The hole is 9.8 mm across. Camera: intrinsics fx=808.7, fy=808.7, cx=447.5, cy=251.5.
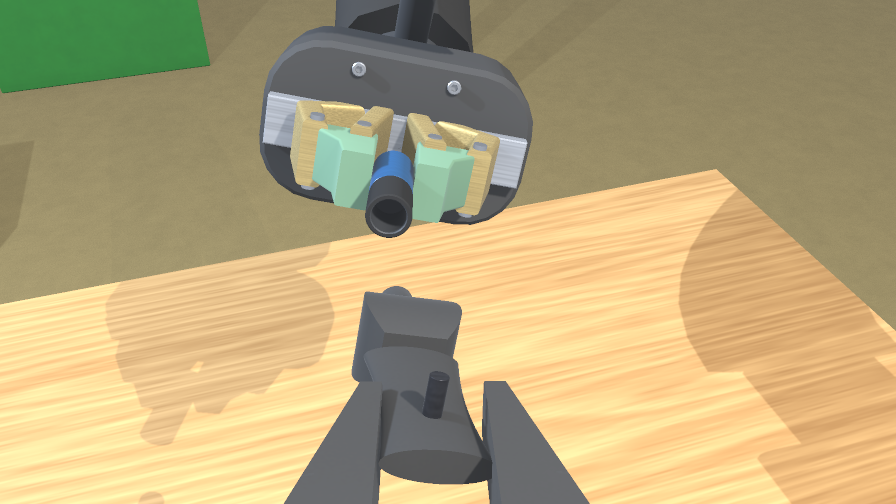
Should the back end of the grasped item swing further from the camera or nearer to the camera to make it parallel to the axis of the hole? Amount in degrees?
6° further
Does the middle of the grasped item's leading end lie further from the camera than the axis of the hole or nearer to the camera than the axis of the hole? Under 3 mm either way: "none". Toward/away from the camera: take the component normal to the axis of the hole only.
Further
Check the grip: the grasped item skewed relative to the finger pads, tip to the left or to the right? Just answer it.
Left
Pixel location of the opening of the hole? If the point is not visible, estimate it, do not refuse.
(388, 216)
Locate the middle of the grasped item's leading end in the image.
(395, 299)
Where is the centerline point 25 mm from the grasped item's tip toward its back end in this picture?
(405, 339)
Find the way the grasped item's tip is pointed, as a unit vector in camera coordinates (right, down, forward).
[-0.16, -0.31, 0.94]
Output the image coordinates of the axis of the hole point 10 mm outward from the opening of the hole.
(387, 230)
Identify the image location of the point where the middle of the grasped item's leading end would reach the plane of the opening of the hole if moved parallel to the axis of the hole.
(397, 260)
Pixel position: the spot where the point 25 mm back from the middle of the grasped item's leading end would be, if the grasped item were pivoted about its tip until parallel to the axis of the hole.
(392, 349)
